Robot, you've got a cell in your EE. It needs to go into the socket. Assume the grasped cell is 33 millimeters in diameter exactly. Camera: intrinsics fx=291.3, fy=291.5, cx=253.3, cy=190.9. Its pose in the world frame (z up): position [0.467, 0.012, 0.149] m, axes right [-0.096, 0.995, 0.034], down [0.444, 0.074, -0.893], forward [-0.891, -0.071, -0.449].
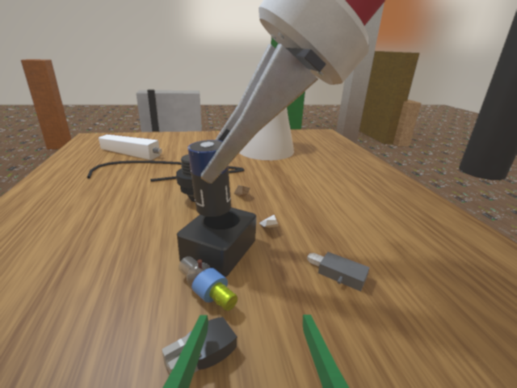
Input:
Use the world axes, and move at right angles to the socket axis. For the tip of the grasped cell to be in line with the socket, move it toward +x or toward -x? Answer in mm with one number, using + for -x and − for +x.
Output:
1
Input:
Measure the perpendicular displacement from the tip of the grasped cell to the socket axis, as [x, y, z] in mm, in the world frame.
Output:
[-0.9, 6.7, 0.0]
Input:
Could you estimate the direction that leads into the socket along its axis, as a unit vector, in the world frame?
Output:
[0.00, 0.00, -1.00]
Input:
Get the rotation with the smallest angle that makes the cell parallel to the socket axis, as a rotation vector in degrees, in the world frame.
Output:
[-3, -1, 0]
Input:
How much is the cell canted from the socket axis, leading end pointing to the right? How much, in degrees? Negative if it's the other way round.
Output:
4
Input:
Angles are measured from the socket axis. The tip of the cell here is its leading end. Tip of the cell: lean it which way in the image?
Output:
Left
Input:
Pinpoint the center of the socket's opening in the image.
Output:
(221, 218)
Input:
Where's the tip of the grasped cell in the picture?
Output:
(213, 207)
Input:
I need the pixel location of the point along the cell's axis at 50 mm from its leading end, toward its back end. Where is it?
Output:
(208, 157)
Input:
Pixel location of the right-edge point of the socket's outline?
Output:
(239, 218)
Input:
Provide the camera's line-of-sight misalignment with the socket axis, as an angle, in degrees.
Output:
58 degrees
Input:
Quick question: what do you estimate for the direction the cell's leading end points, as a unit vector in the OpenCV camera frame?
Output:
[0.03, 0.89, 0.46]
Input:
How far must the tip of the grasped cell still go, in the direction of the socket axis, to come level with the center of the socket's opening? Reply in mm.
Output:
12 mm
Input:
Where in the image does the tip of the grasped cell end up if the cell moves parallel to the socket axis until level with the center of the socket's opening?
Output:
(214, 218)
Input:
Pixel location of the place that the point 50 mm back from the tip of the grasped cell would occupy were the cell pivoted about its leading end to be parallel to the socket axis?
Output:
(212, 157)
